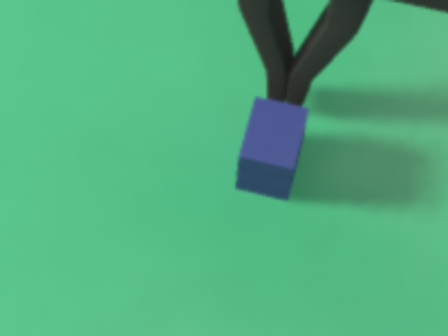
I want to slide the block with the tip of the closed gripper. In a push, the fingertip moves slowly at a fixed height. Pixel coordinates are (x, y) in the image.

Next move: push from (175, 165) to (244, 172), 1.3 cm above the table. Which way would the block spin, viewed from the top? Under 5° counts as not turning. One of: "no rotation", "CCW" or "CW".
CCW
